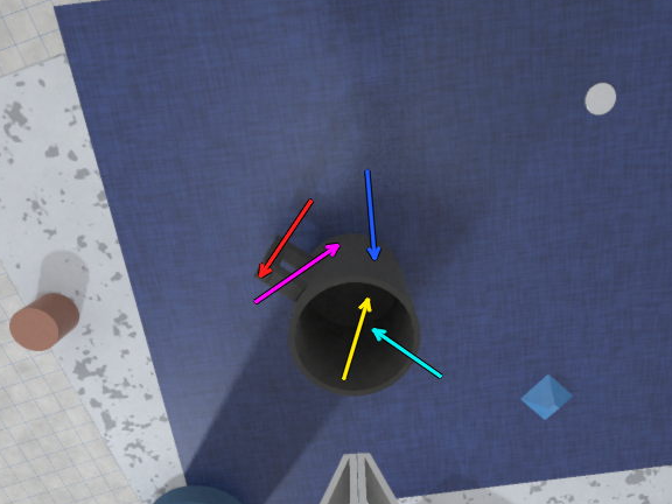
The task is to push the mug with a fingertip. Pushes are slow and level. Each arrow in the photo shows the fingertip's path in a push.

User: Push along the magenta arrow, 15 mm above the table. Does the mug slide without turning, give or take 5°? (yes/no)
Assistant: no

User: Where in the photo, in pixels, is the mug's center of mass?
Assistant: (345, 297)

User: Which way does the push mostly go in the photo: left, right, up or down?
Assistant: right
